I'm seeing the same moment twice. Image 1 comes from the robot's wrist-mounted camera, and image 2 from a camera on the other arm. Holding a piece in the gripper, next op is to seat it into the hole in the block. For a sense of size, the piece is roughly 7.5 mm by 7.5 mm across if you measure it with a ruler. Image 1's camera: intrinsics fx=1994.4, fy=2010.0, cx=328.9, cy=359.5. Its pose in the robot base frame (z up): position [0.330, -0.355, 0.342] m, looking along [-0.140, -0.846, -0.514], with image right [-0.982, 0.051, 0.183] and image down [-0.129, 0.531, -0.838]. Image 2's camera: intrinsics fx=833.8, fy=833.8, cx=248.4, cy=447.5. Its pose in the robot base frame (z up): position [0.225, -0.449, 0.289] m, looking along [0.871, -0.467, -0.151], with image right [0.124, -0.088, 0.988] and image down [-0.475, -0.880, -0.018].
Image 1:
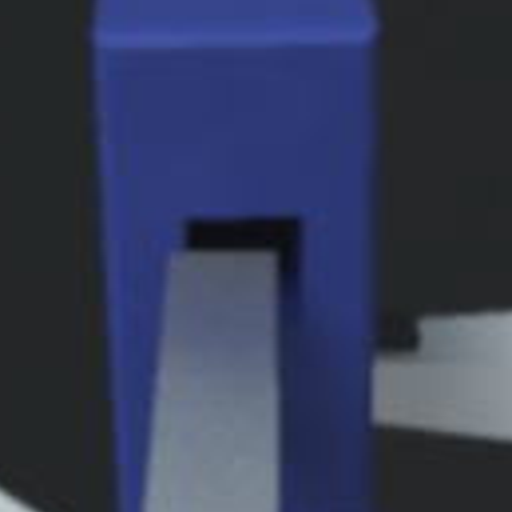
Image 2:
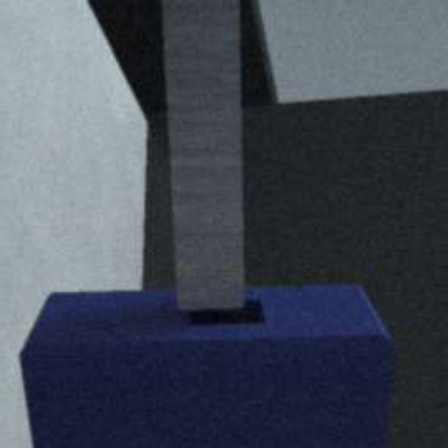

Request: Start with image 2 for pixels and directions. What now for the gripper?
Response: Swing the piece's tail end 2° nearer to the camera, pivoting on its tip. Move the piece 1.7 mm to the right and 1.5 mm nearer to the camera. Then guide it straight in.
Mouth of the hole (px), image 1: [244, 271]
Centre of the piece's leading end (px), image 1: [223, 298]
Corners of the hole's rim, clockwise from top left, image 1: [182, 218], [302, 215], [303, 323], [186, 326]
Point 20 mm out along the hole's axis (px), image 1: [252, 407]
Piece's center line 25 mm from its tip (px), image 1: [216, 480]
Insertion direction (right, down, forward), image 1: [-0.07, -0.46, 0.88]
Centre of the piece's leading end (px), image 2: [210, 301]
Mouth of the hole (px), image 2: [226, 311]
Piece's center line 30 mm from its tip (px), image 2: [201, 12]
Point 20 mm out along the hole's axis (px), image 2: [222, 128]
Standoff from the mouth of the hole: 0.7 mm
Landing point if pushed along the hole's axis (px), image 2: [211, 307]
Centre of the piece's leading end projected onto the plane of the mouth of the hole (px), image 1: [223, 294]
